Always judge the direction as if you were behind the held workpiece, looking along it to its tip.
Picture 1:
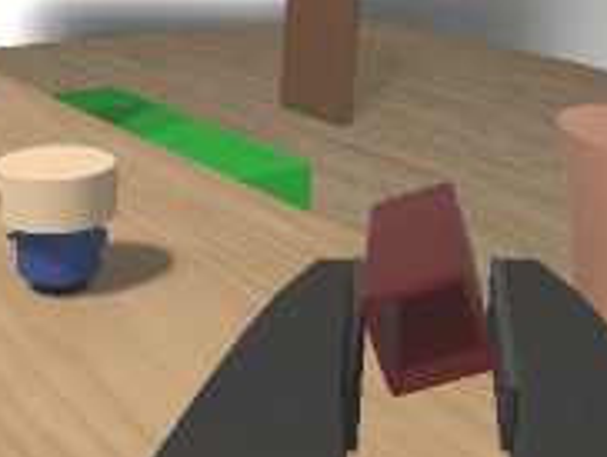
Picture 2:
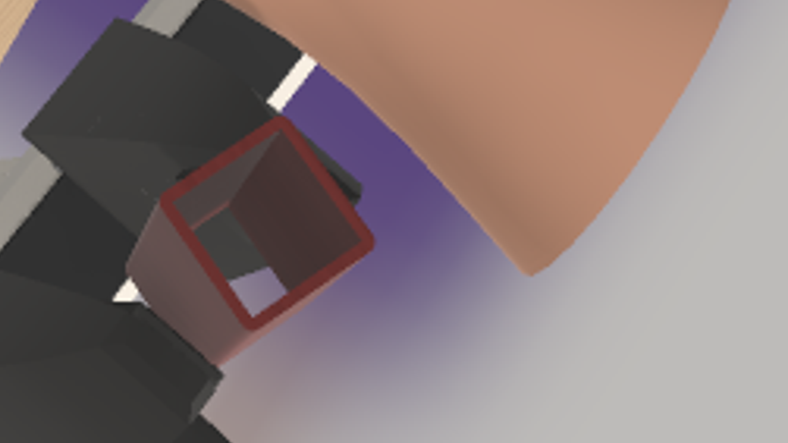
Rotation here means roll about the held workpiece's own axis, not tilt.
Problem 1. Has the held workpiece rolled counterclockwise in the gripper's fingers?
Yes
